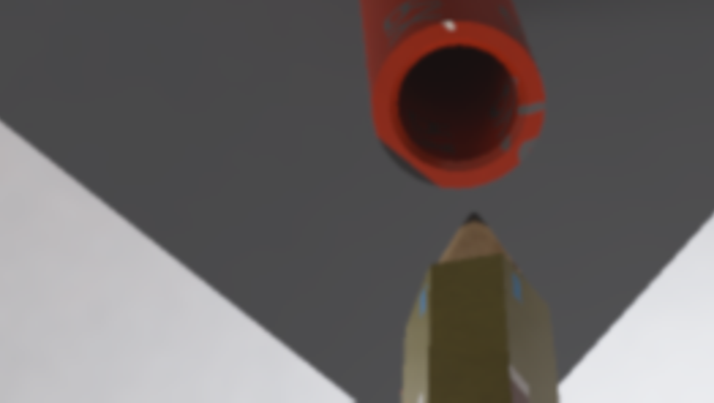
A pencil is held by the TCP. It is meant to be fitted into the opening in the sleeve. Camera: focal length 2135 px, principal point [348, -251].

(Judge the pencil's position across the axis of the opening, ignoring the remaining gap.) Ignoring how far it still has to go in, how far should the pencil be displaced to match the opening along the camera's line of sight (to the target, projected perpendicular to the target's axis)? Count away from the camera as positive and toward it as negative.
-2 mm

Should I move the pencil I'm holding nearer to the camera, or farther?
I should move it nearer.

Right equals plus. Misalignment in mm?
-1 mm

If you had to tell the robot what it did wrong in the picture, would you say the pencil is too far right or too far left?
I'd say it's too far left.

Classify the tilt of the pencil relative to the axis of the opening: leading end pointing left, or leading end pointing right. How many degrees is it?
4° right

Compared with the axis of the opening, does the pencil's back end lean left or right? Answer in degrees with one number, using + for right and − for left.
-4

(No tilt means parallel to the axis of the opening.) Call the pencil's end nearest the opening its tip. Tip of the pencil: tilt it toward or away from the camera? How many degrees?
Toward, 2°

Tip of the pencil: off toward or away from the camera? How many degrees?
Away, 2°
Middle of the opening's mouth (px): [458, 105]
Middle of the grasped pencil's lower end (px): [474, 218]
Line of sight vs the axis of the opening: 19°
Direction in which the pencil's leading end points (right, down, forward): [0.05, -0.13, 0.99]
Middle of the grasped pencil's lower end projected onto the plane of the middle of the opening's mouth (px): [456, 136]
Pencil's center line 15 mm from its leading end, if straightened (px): [497, 321]
